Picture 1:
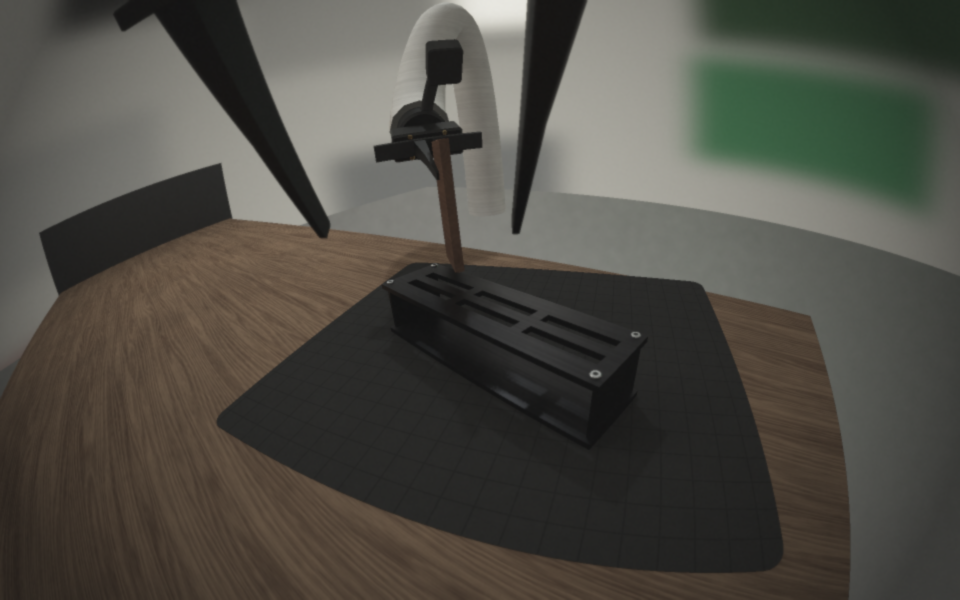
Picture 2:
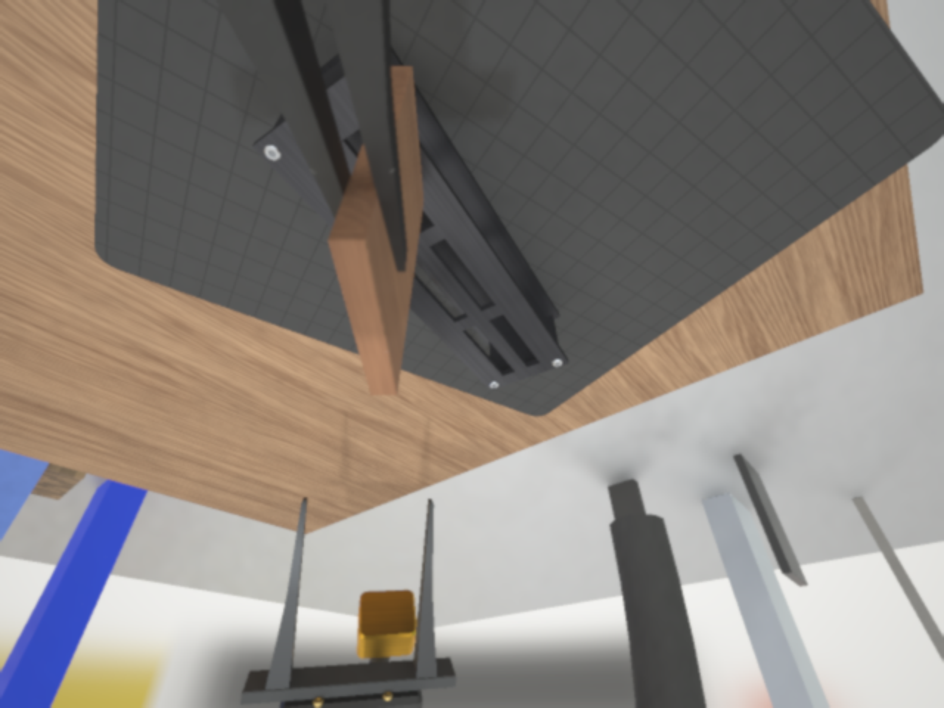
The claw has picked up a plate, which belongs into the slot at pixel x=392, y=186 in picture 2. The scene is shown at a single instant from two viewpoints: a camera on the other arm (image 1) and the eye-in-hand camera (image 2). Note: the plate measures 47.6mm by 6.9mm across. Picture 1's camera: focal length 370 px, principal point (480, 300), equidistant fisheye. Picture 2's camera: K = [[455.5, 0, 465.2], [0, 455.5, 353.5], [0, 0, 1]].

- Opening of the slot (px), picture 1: (448, 281)
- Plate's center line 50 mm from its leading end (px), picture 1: (447, 202)

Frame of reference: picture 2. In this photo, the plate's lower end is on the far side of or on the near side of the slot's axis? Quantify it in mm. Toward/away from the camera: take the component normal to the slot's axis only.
Near side, 23.2 mm
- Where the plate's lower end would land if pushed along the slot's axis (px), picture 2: (410, 133)

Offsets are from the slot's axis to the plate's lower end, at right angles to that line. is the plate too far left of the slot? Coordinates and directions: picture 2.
no
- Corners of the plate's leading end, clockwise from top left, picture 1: (446, 256), (454, 254), (464, 271), (455, 273)
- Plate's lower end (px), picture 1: (455, 263)

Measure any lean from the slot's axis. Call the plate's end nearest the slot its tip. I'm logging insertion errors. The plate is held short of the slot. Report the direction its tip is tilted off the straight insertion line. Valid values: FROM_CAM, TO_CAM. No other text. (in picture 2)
FROM_CAM

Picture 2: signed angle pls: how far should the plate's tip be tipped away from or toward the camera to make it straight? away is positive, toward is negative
-2°

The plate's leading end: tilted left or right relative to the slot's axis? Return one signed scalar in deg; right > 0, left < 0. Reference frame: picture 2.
+2

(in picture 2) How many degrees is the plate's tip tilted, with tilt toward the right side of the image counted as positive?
2°
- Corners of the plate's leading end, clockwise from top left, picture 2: (391, 66), (412, 66), (423, 200), (406, 200)
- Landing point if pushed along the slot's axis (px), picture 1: (455, 269)
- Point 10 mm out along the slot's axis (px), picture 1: (446, 269)

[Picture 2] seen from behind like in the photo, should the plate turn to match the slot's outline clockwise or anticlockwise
anticlockwise

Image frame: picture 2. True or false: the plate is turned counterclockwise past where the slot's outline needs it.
False
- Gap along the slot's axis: 5.7 mm
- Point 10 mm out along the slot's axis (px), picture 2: (390, 199)
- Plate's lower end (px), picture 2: (409, 140)
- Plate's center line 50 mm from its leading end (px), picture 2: (393, 214)

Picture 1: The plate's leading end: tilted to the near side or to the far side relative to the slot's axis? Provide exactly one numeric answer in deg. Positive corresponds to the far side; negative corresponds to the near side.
-2

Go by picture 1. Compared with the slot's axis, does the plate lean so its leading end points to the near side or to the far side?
Near side

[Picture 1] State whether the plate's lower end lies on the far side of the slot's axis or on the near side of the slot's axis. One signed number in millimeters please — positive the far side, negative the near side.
+22.4

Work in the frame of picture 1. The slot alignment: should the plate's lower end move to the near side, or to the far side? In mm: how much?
Near side, 22.4 mm
